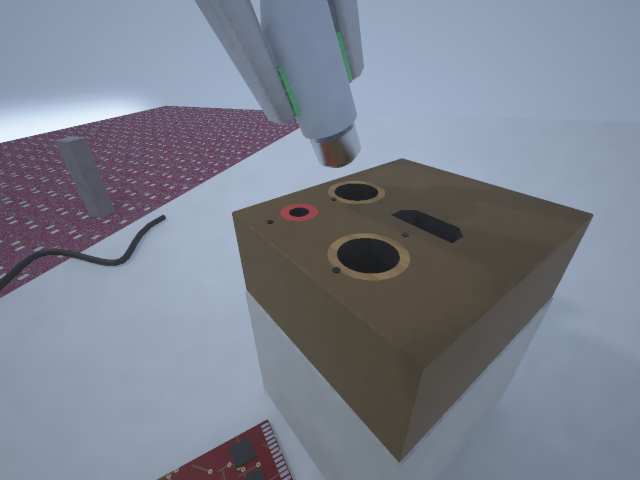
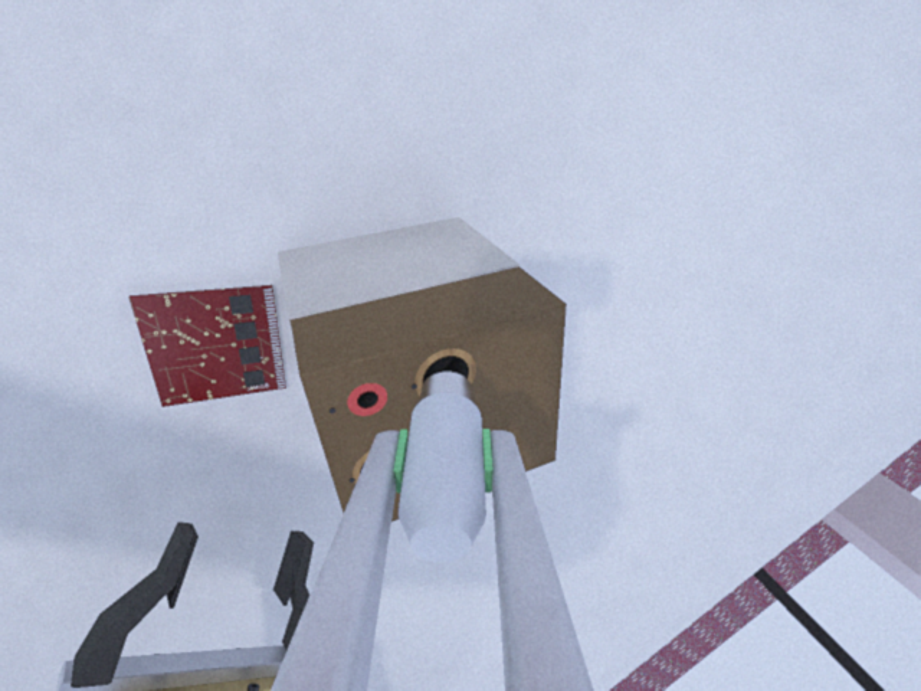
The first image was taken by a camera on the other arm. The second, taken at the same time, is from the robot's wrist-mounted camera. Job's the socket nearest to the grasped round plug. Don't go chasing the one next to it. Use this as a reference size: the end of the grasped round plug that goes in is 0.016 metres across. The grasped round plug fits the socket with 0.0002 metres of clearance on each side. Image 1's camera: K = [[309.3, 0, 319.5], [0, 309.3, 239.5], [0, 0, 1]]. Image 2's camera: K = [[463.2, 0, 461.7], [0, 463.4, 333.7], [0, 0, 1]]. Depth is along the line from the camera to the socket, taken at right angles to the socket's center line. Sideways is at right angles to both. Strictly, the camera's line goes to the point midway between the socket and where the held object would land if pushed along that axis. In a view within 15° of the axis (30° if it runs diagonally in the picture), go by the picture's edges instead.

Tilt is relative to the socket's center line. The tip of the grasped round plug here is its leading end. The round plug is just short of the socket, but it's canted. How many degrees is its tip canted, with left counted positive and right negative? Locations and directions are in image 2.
-20°
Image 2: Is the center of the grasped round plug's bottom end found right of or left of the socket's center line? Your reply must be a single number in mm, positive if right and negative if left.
-2
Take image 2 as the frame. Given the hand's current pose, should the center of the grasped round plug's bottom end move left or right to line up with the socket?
right
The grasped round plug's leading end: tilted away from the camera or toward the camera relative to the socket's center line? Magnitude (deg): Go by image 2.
away, 10°
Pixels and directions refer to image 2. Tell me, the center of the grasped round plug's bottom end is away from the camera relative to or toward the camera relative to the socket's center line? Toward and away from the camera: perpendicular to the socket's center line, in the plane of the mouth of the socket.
toward
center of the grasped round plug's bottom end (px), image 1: x=341, y=158
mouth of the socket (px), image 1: x=356, y=191
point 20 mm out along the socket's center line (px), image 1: x=358, y=137
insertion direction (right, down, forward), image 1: [0.02, 0.85, 0.53]
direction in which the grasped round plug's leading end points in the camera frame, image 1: [0.33, 0.67, 0.66]
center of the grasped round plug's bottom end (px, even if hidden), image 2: x=447, y=389
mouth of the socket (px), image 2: x=446, y=376
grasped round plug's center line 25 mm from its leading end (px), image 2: x=445, y=449
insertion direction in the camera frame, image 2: [-0.37, -0.48, 0.79]
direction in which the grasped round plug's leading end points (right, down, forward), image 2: [0.00, -0.51, 0.86]
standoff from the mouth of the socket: 12 mm
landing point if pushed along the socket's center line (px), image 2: x=434, y=367
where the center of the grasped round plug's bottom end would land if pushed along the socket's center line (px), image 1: x=340, y=190
